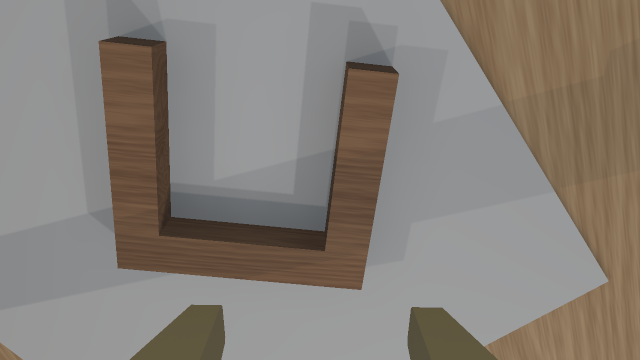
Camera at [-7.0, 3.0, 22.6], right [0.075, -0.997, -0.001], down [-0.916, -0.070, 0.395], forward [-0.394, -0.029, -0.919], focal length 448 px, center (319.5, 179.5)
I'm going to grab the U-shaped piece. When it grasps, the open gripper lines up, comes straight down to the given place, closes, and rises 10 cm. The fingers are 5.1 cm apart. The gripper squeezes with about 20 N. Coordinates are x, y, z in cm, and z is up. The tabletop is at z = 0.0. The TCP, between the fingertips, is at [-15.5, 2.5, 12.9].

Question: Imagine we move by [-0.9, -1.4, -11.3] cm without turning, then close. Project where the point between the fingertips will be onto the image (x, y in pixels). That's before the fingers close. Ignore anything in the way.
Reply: [343, 187]

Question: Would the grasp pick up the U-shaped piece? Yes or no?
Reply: Yes

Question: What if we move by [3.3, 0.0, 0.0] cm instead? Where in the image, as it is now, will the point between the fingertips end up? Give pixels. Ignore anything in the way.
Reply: [326, 217]

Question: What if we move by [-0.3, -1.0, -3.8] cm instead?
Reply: [345, 257]

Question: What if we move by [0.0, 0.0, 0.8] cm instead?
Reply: [316, 343]

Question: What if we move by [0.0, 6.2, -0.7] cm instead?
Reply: [100, 292]

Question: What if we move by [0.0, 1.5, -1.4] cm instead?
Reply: [267, 287]
